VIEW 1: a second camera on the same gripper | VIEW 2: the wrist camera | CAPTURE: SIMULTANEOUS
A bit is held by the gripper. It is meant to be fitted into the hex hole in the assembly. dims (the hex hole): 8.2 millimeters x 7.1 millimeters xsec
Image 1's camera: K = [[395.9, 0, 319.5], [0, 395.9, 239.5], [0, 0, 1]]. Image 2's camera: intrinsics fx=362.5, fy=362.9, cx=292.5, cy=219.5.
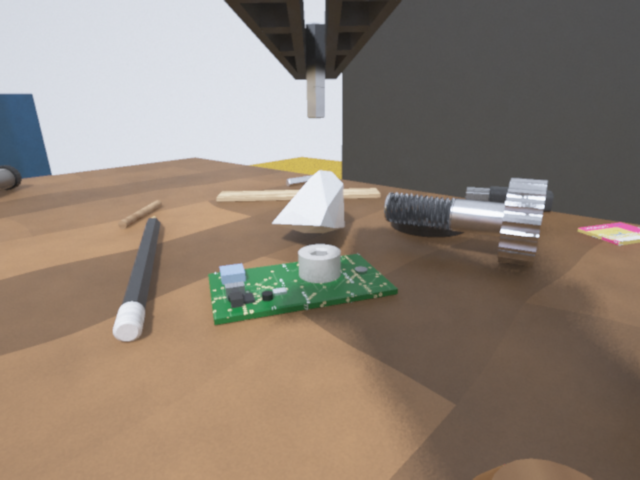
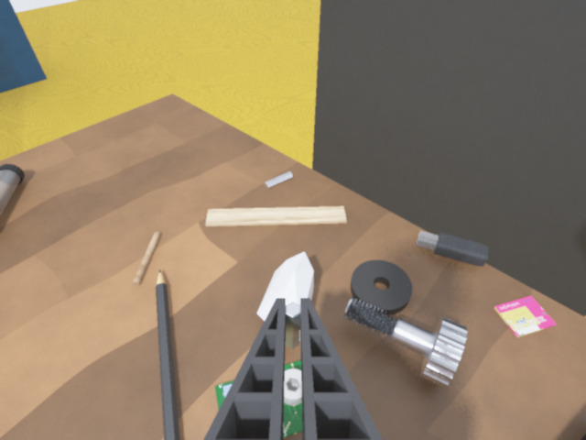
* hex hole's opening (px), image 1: [319, 251]
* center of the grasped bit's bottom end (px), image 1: [316, 117]
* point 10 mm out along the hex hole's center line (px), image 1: [319, 228]
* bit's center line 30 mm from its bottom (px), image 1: [315, 25]
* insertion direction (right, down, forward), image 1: [0.01, 0.94, 0.34]
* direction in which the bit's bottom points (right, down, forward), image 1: [0.01, 0.93, 0.35]
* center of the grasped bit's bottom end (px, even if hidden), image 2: [292, 342]
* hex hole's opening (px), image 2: [293, 383]
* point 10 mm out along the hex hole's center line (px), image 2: [293, 376]
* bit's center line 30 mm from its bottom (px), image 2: [293, 309]
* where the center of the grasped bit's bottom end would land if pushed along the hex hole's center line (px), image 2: [292, 385]
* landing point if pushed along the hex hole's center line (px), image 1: [318, 252]
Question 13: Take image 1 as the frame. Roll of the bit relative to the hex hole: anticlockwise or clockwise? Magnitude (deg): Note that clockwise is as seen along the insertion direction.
clockwise, 17°
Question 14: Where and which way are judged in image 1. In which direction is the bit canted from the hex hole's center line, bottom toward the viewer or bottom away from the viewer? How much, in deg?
away, 1°
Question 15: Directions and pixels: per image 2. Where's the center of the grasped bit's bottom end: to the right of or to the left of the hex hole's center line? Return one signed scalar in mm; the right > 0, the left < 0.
-0.5
